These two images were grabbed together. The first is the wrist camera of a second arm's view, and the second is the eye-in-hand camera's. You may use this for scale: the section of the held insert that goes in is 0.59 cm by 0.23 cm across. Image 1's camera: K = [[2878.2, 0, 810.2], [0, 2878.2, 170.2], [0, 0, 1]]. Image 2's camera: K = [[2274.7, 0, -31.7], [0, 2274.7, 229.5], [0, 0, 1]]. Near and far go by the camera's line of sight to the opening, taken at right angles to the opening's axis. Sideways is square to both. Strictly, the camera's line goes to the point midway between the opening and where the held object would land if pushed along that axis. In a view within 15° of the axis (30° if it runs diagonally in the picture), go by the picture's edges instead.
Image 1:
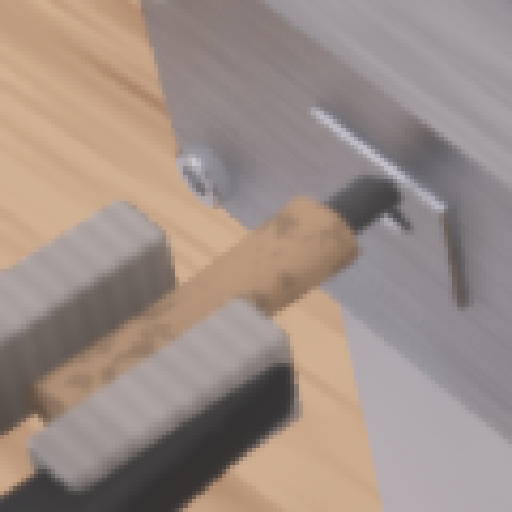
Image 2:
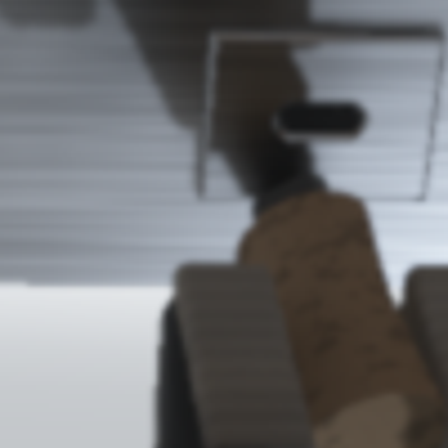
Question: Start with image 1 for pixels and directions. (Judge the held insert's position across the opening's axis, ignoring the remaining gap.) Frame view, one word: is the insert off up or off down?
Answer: up

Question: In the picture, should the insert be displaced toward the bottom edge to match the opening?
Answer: Yes

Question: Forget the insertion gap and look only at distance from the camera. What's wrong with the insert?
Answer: Too close to the camera.

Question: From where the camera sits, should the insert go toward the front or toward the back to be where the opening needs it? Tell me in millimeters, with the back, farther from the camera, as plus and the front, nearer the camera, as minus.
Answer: +5.6 mm

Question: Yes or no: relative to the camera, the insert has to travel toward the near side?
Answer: No

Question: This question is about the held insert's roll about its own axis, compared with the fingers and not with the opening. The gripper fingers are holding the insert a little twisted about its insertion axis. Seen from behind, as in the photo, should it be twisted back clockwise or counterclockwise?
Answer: Clockwise

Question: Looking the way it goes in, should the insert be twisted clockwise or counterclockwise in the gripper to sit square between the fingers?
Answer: It should be twisted clockwise in the gripper.

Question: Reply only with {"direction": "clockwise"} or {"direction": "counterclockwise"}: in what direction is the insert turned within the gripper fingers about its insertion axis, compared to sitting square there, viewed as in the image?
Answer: {"direction": "counterclockwise"}

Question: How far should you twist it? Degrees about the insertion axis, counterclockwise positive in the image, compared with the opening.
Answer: -29.0

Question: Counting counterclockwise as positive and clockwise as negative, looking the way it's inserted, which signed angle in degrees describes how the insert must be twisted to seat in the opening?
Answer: -29.0°
